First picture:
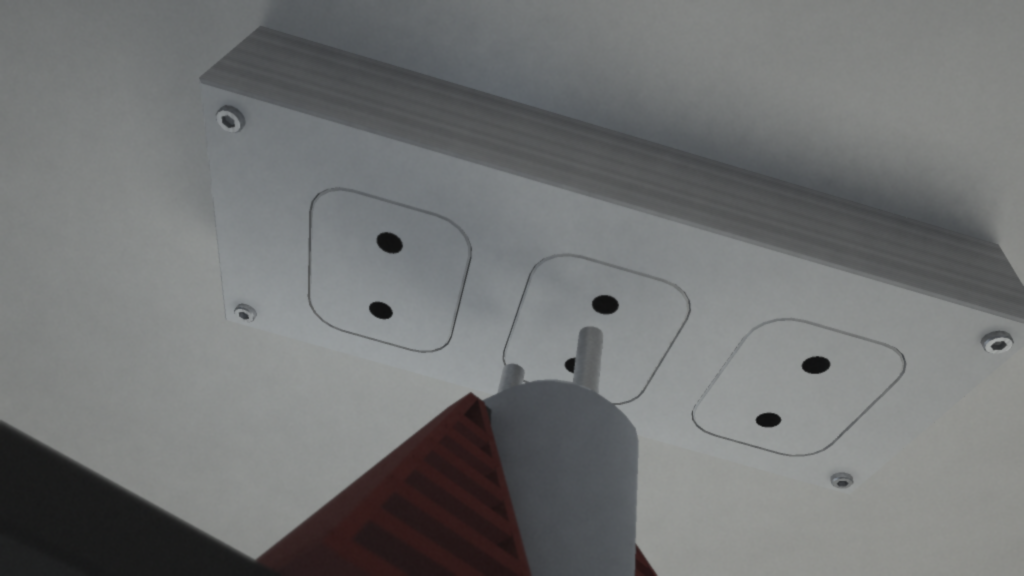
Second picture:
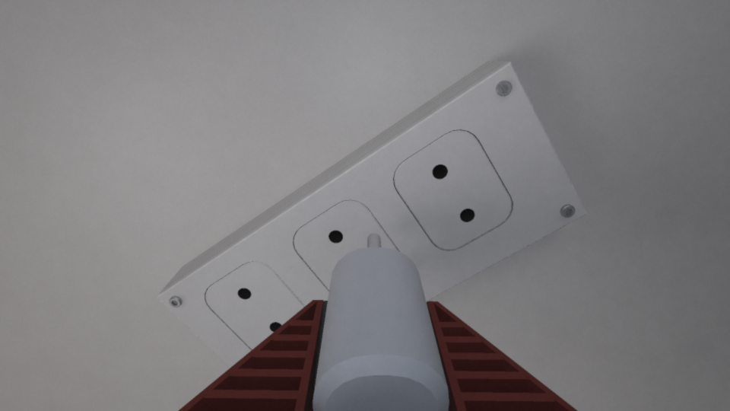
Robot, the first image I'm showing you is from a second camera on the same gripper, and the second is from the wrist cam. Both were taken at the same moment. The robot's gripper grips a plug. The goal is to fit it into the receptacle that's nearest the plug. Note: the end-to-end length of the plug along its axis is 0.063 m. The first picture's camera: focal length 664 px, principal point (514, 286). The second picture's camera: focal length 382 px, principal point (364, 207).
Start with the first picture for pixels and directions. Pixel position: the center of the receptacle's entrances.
(590, 336)

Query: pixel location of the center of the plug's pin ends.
(551, 351)

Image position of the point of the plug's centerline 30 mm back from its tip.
(527, 493)

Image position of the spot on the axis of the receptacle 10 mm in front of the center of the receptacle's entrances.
(586, 374)

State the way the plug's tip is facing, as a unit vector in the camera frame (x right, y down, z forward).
[0.16, -0.66, 0.73]

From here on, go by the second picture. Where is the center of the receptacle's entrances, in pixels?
(351, 256)

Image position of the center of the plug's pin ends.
(373, 263)

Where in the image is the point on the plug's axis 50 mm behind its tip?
(378, 380)

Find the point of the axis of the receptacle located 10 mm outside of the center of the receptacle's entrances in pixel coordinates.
(350, 270)

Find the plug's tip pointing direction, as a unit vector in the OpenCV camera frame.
[0.00, -0.37, 0.93]

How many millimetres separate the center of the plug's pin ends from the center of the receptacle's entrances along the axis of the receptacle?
9.2 mm

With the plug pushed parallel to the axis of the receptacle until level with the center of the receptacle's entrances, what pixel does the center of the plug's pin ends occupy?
(372, 250)

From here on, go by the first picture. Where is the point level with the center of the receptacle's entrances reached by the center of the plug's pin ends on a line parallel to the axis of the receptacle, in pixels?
(556, 317)

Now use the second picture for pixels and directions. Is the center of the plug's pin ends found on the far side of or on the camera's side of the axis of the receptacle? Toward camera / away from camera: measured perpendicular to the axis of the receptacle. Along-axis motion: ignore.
Camera's side

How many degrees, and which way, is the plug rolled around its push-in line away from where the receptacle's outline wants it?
35° clockwise.

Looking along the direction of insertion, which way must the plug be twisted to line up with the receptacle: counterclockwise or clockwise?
counterclockwise

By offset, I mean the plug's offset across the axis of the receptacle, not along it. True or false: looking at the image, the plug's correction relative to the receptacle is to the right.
False

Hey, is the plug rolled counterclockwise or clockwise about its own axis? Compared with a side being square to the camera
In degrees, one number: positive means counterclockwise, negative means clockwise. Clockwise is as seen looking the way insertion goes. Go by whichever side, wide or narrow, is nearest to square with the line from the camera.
-3

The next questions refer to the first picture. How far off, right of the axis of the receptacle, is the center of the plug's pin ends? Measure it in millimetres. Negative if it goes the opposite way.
-7.1

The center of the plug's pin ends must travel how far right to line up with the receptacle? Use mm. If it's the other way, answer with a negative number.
7.1
